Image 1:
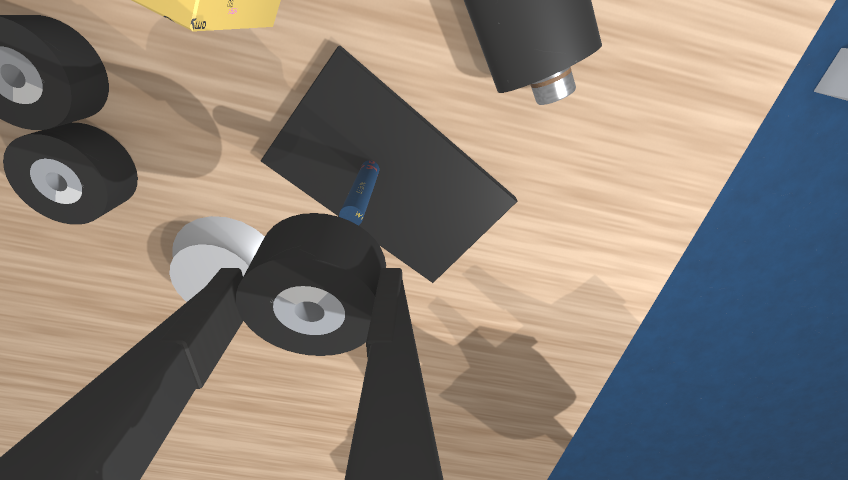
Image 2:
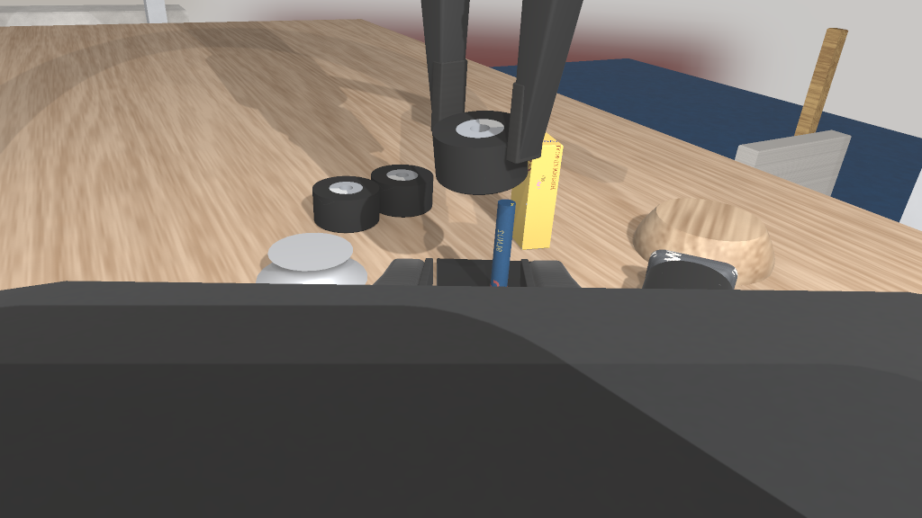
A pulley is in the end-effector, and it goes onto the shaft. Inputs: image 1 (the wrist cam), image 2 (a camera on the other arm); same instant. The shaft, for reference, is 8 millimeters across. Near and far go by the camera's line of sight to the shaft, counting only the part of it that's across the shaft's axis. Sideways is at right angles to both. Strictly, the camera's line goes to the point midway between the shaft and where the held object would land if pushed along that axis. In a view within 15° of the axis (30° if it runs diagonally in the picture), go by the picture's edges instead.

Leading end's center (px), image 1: [324, 263]
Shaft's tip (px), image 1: [351, 216]
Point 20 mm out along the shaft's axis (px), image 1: [339, 245]
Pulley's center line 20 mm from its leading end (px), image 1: [310, 309]
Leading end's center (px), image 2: [481, 174]
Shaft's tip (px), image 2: [506, 202]
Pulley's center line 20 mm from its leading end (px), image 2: [480, 130]
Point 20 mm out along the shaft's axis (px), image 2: [511, 159]
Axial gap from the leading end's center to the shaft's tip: 13.4 mm
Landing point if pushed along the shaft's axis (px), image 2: [479, 202]
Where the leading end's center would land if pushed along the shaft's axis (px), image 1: [333, 242]

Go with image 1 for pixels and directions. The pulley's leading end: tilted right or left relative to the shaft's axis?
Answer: Left

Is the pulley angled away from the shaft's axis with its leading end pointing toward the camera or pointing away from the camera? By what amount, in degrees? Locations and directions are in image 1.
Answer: Toward, 8°

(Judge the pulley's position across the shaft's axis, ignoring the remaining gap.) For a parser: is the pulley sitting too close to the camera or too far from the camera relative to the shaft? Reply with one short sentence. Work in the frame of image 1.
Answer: It is too far from the camera.

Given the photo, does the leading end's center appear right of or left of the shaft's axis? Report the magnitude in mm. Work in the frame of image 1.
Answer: Left, 2.0 mm

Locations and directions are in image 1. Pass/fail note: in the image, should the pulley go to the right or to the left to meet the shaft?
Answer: To the right

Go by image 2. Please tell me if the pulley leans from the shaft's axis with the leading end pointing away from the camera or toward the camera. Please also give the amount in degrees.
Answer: Away, 7°

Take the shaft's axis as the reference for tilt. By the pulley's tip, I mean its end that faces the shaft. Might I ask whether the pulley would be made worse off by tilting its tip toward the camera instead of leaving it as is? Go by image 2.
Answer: No
